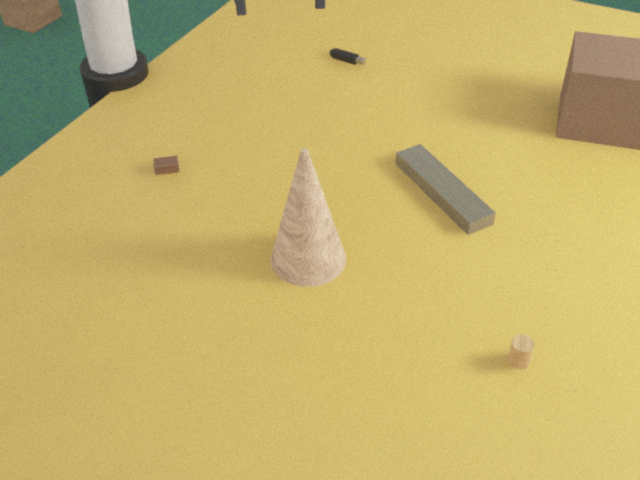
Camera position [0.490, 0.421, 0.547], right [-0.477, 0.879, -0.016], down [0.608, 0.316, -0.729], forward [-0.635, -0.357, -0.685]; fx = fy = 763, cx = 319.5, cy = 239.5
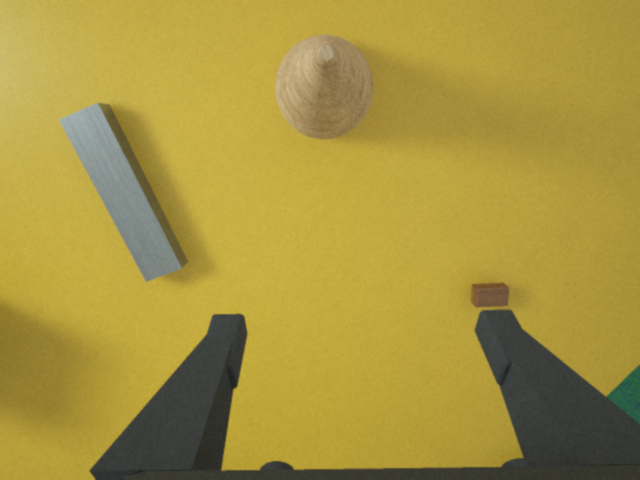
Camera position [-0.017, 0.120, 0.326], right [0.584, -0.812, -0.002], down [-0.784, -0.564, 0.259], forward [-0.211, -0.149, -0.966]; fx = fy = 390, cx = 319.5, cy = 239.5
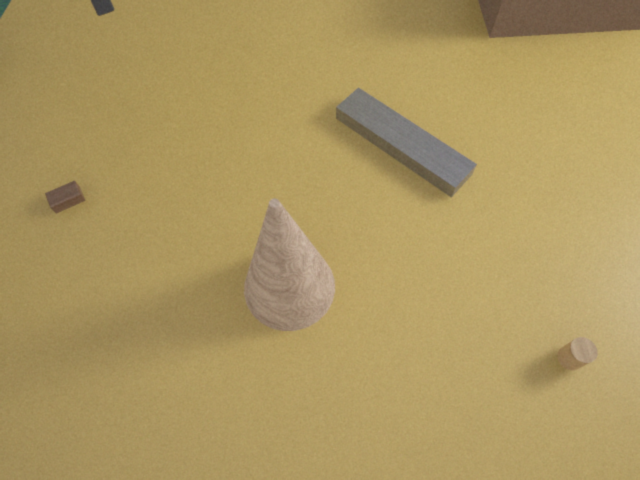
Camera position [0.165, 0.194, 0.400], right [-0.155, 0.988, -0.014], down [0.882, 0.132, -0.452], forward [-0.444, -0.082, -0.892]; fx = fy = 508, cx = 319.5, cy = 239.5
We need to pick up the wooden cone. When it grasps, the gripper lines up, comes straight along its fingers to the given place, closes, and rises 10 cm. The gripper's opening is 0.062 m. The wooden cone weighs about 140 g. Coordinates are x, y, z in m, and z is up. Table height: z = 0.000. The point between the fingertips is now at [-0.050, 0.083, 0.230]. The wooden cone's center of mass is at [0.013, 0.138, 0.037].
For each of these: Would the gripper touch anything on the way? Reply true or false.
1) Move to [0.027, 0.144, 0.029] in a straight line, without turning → true
